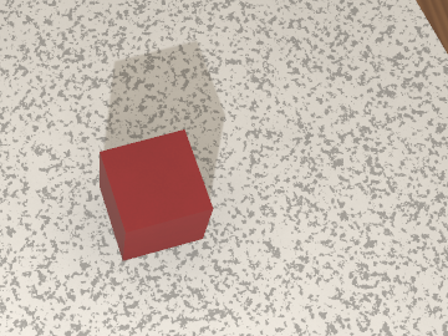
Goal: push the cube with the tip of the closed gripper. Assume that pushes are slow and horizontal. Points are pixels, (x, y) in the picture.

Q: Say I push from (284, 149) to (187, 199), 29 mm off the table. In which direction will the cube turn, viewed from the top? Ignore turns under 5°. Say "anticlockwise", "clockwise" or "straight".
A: clockwise
